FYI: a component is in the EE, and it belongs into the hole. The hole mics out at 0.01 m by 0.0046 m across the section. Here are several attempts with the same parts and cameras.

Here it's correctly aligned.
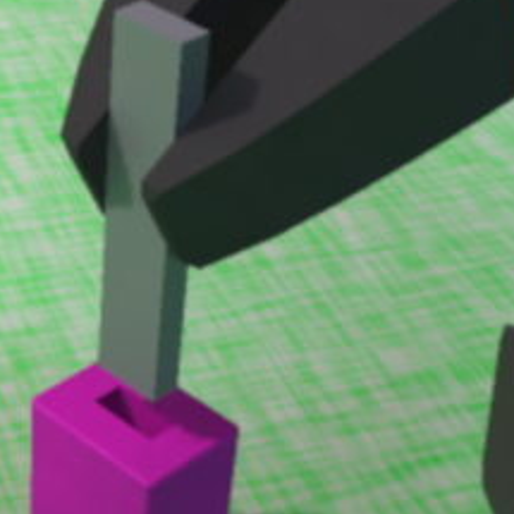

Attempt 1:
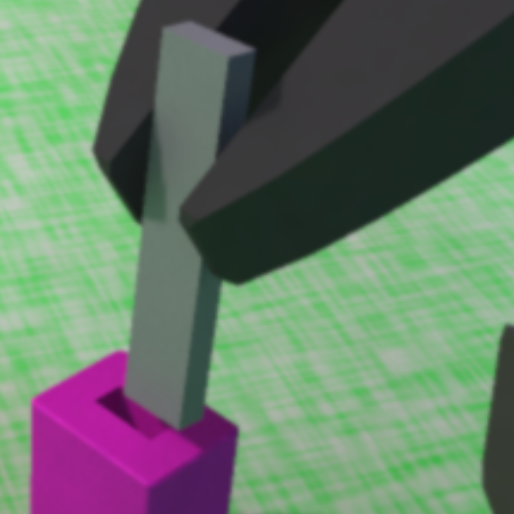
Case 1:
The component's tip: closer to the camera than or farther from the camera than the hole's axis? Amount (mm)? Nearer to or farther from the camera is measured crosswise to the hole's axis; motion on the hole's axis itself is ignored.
Closer, 2.1 mm

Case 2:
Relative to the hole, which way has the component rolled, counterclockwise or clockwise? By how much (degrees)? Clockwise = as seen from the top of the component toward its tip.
Clockwise, 2°

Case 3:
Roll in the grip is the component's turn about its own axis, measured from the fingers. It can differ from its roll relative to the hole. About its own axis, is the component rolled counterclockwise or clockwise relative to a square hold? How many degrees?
0°

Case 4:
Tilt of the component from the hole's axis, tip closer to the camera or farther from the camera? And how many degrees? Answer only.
Closer, 6°

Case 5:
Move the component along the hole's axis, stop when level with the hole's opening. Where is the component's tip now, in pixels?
(161, 425)

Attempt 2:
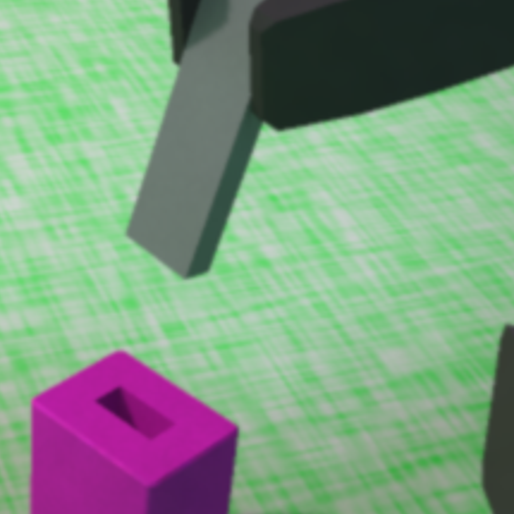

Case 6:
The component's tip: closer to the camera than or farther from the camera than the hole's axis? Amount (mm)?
Closer, 2.9 mm

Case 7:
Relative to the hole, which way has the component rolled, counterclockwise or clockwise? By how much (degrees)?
0°

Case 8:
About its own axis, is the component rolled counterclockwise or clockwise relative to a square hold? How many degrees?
0°

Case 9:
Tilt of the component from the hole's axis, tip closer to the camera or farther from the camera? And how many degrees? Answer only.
Closer, 5°

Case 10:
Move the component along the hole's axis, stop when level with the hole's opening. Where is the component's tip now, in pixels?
(152, 428)

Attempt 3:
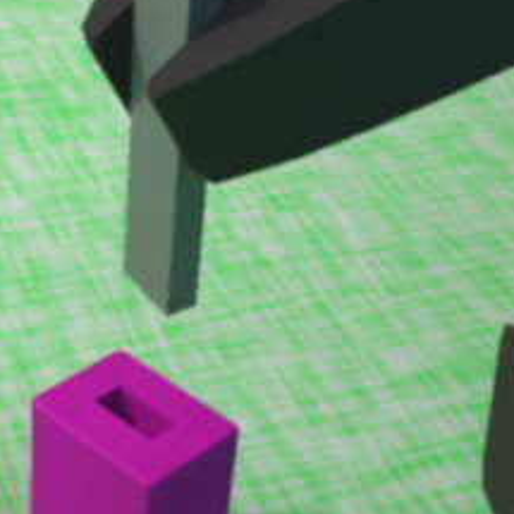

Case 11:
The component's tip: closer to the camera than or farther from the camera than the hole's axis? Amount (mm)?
Farther, 2.3 mm

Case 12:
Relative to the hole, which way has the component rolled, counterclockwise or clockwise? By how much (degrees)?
Clockwise, 13°

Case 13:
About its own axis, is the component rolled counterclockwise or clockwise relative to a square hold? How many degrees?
0°

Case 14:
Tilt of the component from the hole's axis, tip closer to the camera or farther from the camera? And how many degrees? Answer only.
Farther, 4°

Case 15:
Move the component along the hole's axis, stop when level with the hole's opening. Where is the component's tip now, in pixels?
(150, 401)

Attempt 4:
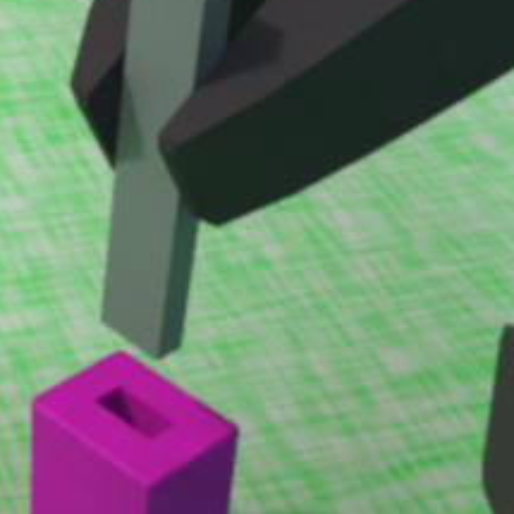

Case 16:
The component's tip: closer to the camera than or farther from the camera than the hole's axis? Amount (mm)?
Farther, 0.1 mm

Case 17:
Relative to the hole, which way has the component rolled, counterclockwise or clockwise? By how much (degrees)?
0°

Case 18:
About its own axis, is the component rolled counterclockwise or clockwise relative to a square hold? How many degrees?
0°

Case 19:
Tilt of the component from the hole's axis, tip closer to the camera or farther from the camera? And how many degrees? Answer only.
Farther, 2°

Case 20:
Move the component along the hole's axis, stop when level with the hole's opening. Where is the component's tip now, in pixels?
(135, 412)
